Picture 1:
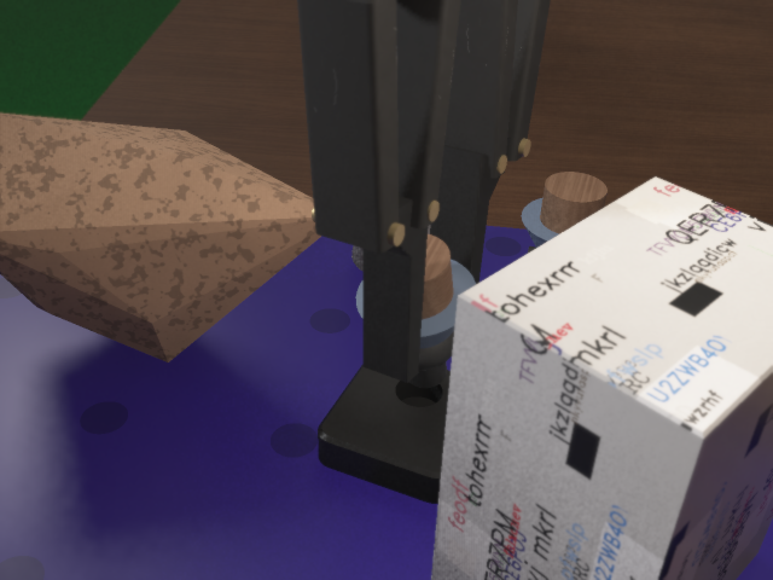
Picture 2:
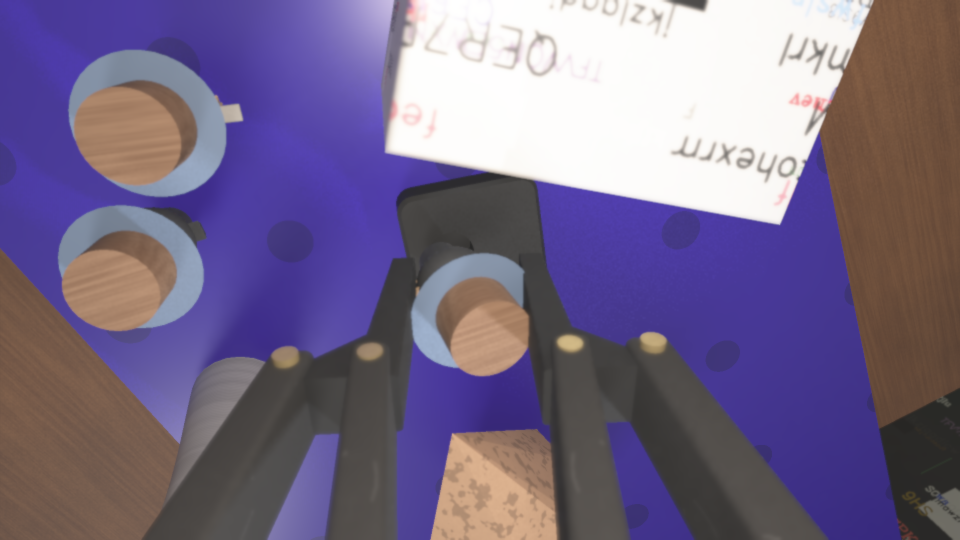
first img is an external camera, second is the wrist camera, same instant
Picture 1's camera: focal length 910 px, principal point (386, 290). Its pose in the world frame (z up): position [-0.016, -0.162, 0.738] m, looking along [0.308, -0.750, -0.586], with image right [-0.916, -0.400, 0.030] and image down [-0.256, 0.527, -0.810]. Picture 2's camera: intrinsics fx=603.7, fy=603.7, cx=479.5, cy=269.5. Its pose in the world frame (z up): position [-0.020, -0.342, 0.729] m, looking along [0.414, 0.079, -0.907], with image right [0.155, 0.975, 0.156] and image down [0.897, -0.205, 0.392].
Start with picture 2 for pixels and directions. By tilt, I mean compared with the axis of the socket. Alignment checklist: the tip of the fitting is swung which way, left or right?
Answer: left
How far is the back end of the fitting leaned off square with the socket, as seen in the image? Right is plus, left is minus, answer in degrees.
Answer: 9.6°
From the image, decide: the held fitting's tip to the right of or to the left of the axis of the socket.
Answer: left
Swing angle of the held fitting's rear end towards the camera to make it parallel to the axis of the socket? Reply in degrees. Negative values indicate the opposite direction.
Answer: +5.6
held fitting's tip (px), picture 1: (426, 373)
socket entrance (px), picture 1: (419, 390)
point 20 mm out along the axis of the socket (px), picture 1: (423, 332)
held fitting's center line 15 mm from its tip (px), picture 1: (421, 334)
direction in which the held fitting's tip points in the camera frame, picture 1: [0.12, 0.73, 0.68]
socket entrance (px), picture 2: (451, 254)
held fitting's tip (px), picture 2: (438, 260)
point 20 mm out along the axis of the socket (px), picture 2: (460, 283)
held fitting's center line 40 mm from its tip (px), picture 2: (489, 335)
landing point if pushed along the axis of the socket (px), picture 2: (437, 255)
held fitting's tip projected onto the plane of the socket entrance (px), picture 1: (425, 382)
